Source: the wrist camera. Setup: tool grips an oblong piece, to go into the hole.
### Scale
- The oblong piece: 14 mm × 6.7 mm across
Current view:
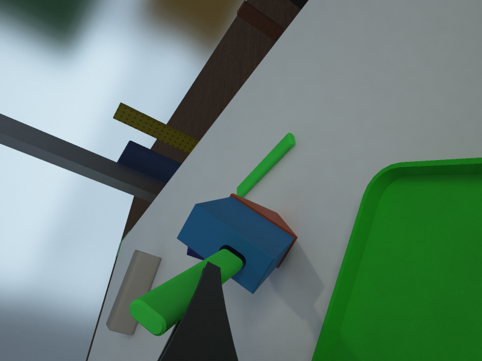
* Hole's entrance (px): (232, 257)
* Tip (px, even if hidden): (231, 259)
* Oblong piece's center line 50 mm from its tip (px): (185, 291)
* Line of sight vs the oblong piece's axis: 24 degrees
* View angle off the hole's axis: 24 degrees
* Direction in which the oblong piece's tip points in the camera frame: [0.31, -0.03, 0.95]
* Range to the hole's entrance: 18.7 cm
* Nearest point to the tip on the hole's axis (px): (230, 258)
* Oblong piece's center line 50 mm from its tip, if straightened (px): (185, 290)
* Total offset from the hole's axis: 0.5 mm
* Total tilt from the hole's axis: 0 degrees
